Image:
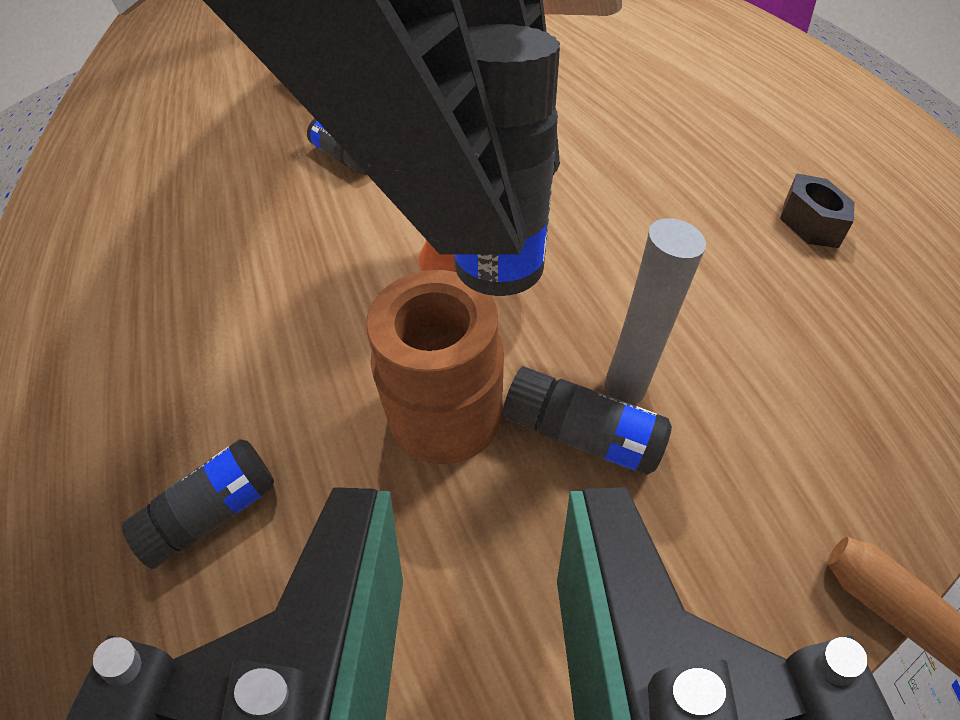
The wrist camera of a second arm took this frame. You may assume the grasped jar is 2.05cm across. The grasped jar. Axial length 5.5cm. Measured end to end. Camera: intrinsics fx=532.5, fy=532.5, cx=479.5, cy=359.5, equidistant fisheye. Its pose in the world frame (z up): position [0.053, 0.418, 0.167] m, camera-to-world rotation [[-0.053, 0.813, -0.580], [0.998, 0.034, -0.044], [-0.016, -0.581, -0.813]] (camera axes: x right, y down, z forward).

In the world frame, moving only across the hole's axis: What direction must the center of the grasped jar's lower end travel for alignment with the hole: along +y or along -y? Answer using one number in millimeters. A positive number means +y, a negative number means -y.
-18.9
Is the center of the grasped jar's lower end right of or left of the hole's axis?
right
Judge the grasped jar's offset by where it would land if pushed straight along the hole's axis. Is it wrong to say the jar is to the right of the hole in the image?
No
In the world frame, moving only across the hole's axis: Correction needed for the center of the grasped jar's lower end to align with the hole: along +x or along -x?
-x
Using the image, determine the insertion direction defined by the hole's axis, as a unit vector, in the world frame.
[0.00, 0.00, -1.00]
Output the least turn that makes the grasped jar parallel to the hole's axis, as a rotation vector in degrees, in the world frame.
[0, 0, 0]
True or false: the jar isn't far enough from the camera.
True
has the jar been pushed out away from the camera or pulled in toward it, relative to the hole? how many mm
pulled in toward the camera, 9.2 mm
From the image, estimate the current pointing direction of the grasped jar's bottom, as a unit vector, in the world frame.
[0.00, 0.00, -1.00]
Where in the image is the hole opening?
(431, 315)
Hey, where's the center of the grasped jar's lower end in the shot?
(499, 269)
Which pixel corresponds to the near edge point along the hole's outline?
(431, 346)
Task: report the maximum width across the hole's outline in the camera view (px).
76 px
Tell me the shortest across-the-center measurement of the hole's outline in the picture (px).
58 px
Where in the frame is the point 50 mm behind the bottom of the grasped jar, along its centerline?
(501, 67)
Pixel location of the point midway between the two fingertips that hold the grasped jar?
(503, 205)
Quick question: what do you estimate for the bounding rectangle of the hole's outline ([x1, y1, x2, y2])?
[393, 288, 469, 346]
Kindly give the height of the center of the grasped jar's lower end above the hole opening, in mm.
25.7 mm
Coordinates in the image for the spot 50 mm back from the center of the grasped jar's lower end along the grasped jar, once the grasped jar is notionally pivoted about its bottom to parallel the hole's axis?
(501, 67)
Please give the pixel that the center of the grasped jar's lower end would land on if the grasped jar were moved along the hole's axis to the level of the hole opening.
(498, 337)
